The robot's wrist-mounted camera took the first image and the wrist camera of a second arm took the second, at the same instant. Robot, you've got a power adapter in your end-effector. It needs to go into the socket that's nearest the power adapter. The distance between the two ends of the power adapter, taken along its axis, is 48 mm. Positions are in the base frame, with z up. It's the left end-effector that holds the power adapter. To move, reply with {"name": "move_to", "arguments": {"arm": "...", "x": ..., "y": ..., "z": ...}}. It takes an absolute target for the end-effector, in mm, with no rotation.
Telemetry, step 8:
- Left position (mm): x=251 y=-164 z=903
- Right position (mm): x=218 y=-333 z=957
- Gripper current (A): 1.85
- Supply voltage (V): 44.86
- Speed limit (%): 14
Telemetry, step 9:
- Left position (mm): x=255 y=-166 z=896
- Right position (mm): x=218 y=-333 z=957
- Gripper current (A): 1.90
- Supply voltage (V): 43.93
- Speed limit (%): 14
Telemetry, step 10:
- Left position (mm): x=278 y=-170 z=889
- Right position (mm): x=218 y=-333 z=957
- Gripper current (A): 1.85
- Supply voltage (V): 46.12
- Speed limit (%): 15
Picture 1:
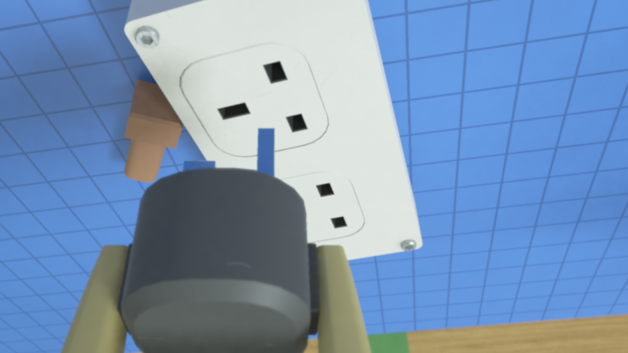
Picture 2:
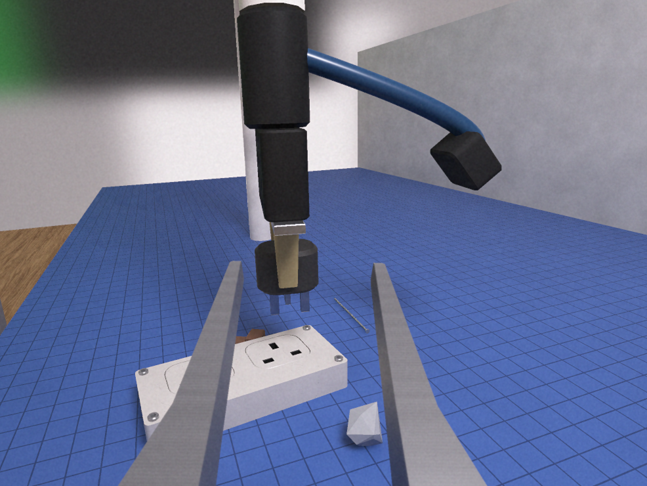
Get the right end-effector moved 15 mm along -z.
{"name": "move_to", "arguments": {"arm": "right", "x": 218, "y": -333, "z": 942}}
